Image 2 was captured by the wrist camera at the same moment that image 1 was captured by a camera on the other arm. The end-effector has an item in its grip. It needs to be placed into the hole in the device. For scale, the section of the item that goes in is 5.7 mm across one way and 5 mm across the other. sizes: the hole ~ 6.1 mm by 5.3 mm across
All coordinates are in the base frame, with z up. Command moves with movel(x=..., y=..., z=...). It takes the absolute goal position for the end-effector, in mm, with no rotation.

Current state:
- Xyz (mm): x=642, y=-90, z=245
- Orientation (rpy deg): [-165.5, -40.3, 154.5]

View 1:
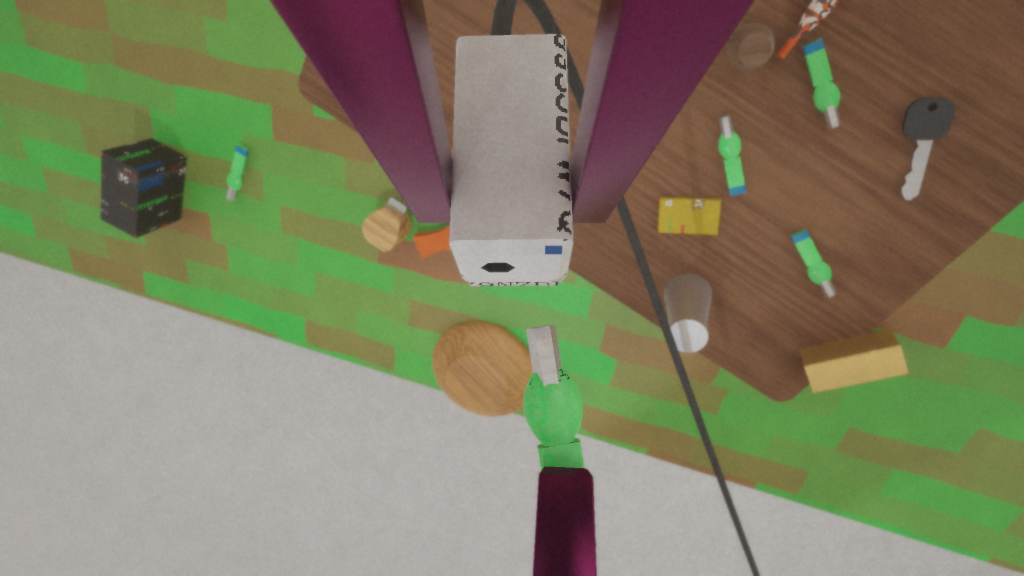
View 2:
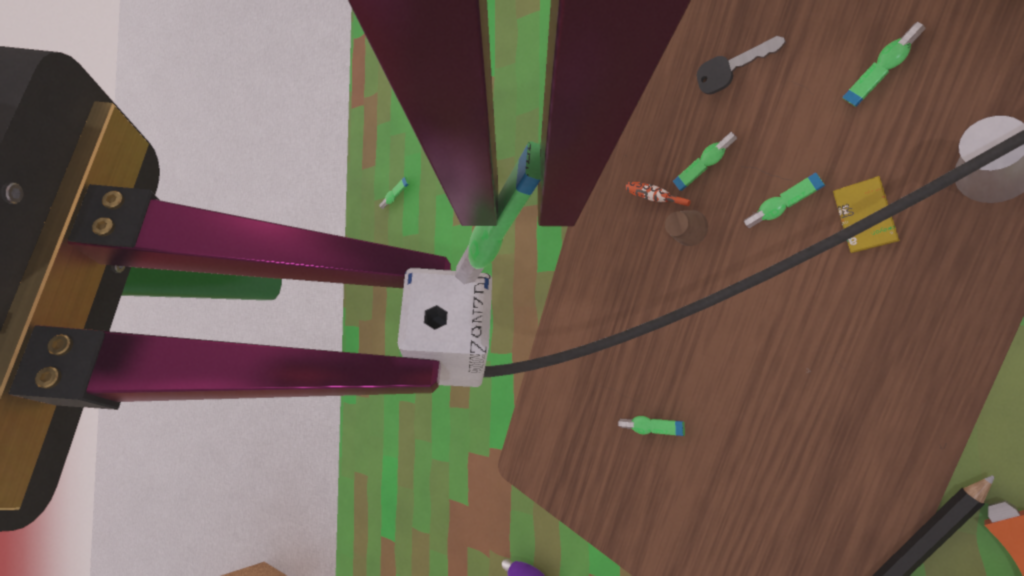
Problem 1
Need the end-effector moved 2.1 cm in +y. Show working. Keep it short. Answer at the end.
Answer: Now at x=642, y=-90, z=245
Move by x=0, y=21, z=0
x: 642 + 0 = 642
y: -90 + 21 = -69
z: 245 + 0 = 245
Answer: movel(x=642, y=-69, z=245)
